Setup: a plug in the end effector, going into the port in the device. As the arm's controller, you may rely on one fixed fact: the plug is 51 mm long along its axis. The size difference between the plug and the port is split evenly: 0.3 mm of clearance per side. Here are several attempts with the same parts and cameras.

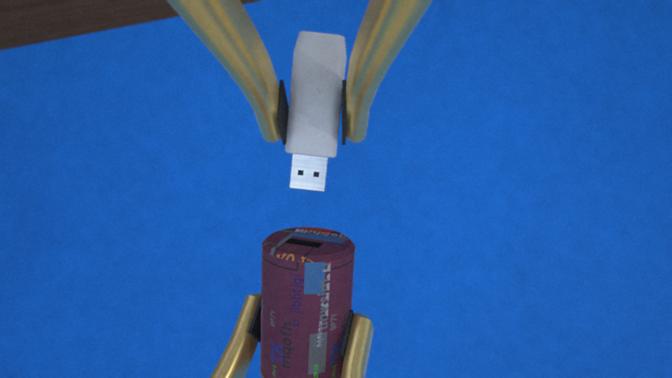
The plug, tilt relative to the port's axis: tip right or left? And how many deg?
left, 3 deg
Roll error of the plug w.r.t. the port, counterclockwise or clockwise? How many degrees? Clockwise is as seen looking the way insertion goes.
counterclockwise, 16 deg
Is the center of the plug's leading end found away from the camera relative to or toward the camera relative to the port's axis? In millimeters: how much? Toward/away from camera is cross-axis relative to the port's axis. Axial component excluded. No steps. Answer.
away, 1 mm
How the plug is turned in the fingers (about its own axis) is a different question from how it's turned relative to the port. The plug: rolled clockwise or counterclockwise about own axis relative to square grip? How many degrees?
0 deg
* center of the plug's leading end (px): [307, 189]
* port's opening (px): [303, 243]
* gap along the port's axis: 19 mm

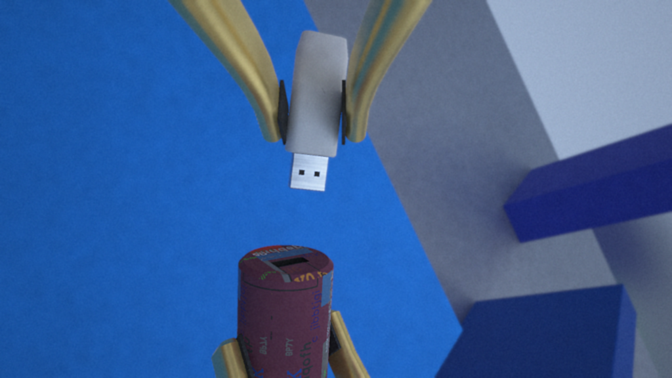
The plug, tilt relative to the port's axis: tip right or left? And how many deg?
left, 4 deg
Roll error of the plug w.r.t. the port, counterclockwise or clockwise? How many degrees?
clockwise, 20 deg
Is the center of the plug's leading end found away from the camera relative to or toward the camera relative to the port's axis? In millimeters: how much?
away, 3 mm
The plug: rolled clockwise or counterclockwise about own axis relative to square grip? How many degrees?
counterclockwise, 16 deg
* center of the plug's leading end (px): [306, 189]
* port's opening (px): [290, 262]
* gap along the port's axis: 25 mm

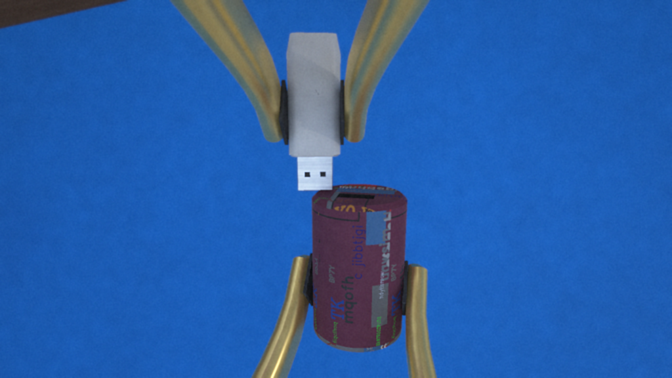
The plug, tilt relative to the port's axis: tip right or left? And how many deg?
0 deg
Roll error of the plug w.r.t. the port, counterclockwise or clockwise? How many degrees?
counterclockwise, 16 deg
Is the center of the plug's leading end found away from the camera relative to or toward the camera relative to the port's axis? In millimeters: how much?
away, 4 mm
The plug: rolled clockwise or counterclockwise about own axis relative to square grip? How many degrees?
counterclockwise, 5 deg
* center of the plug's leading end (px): [315, 189]
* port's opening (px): [356, 196]
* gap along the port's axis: 2 mm

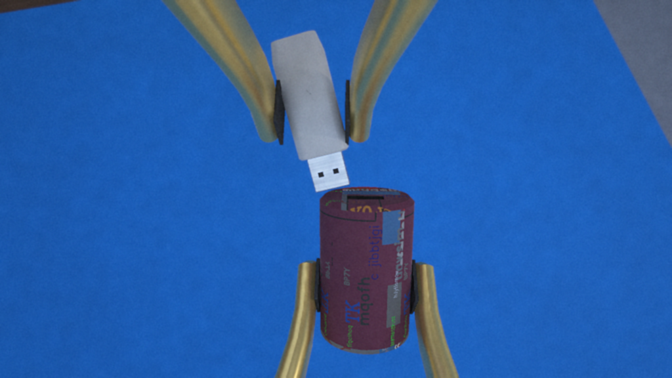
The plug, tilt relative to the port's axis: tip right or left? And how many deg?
right, 15 deg
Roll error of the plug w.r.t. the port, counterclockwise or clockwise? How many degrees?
clockwise, 3 deg
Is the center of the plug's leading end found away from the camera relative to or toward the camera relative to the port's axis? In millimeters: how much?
away, 2 mm
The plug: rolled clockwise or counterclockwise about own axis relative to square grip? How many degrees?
clockwise, 5 deg
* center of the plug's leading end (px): [333, 187]
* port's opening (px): [365, 197]
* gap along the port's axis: 3 mm

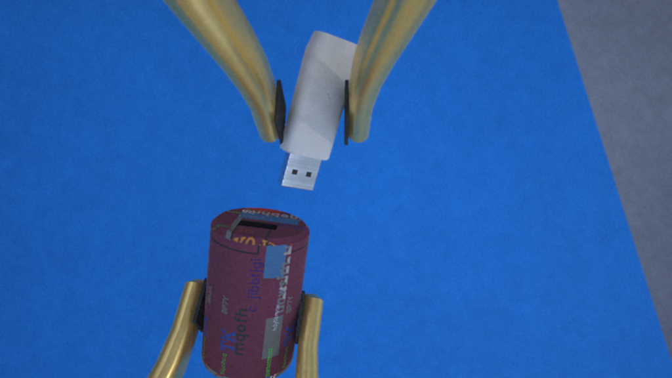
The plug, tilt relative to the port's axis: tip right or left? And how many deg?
left, 8 deg
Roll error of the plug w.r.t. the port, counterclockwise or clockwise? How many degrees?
counterclockwise, 27 deg
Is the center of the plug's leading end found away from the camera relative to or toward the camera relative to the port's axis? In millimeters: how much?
away, 9 mm
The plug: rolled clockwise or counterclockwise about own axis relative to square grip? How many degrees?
counterclockwise, 26 deg
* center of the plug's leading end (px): [295, 186]
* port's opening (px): [258, 225]
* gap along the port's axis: 12 mm
